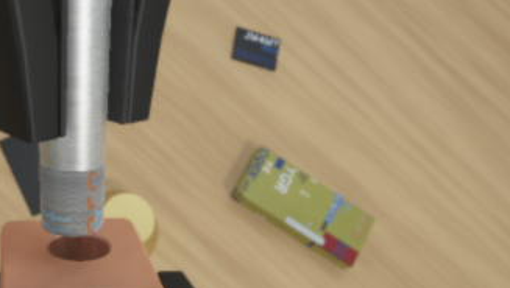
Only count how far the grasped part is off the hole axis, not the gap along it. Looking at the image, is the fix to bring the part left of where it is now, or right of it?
The fix is to bring it right.
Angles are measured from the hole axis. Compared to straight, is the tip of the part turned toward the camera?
No
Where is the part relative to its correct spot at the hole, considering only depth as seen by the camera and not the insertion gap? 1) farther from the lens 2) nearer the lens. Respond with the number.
2
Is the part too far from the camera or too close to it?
Too close to the camera, by 1.4 mm.
